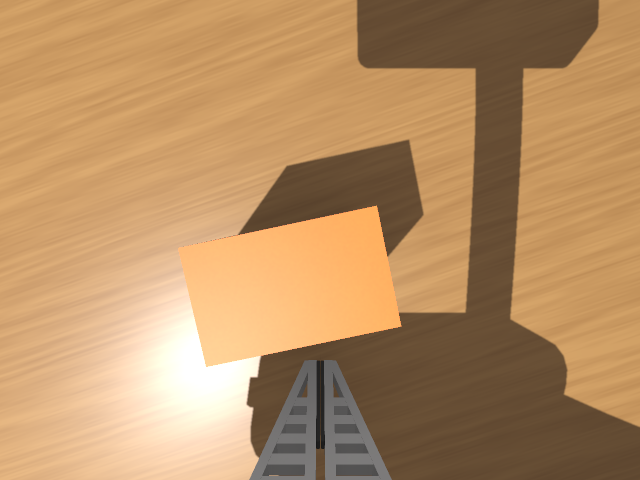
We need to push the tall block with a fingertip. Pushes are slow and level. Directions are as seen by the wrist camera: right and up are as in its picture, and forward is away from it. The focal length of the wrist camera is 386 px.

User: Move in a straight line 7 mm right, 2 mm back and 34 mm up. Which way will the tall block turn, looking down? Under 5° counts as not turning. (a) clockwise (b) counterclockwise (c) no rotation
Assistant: b
